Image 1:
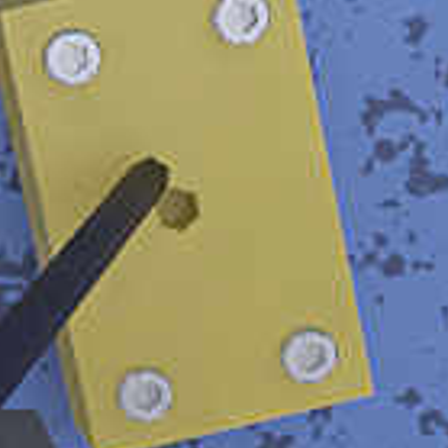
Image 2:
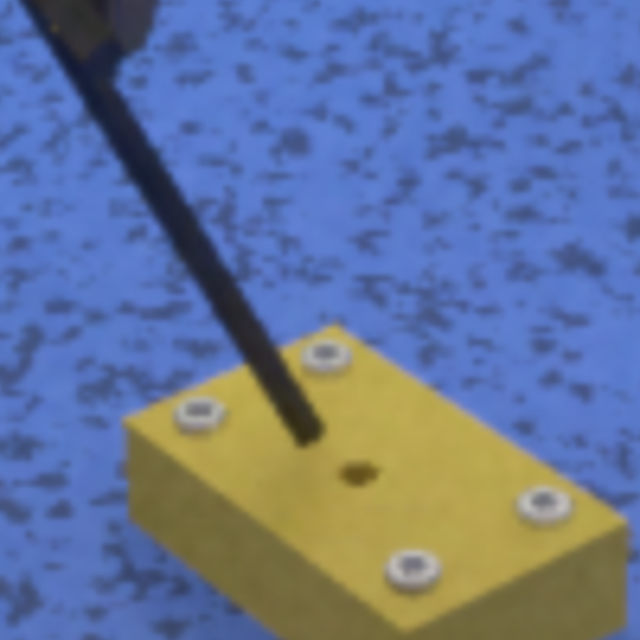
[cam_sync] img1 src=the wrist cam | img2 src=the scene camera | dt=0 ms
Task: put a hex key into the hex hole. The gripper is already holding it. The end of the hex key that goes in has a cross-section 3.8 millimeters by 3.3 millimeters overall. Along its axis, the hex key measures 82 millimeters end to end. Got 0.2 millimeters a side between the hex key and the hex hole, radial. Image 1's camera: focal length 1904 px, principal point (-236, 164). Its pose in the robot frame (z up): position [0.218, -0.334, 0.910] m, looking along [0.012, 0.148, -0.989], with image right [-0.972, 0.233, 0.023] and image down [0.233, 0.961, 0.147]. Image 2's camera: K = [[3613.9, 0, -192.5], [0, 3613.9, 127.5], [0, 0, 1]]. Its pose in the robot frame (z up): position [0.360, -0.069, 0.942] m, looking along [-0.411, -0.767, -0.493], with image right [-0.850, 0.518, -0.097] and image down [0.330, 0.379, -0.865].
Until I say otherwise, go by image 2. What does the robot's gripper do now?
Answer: Tilt the hex key's tail end 19° right and 18° away from the camera, pivoting on its leading end. Twist it 13° counterclockwise, as seen from its tail end. Move the hex key 5 mm right and 2 mm towards the camera. Then push it straight in.
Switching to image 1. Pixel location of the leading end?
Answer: (150, 175)
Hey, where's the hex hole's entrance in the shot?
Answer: (178, 210)
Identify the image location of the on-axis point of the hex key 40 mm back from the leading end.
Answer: (30, 325)
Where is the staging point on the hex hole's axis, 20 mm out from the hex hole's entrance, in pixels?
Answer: (235, 251)
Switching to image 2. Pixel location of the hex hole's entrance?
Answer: (358, 472)
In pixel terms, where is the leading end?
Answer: (309, 433)
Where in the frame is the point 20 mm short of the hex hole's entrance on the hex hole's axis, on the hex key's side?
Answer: (354, 297)
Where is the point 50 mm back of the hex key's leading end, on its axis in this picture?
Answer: (108, 109)
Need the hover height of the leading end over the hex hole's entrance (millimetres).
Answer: 3 mm
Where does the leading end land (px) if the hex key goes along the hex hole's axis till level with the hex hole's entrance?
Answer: (310, 461)
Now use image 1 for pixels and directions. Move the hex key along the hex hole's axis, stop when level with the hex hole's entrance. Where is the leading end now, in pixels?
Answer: (143, 170)
